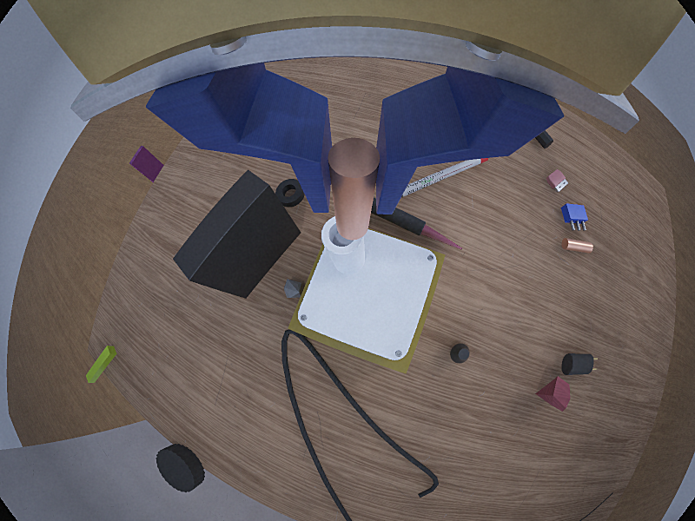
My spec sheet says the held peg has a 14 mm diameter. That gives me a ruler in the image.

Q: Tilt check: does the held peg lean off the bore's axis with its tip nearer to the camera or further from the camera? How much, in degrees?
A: Further, 1.2 degrees

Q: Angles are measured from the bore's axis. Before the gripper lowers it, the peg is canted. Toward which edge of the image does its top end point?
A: Right

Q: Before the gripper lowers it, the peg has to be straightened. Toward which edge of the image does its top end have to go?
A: Left

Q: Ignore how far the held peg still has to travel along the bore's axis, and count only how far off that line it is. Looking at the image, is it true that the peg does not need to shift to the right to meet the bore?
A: Yes
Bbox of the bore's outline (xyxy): [328, 221, 355, 246]
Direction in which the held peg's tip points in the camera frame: [0.01, 0.26, 0.97]
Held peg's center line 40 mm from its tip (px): (353, 174)
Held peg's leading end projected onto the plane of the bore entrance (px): (355, 241)

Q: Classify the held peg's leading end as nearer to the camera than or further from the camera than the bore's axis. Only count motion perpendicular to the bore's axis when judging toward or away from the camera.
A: Nearer

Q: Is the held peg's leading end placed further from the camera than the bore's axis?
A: No
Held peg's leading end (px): (352, 224)
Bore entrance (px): (342, 233)
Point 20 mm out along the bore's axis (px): (337, 218)
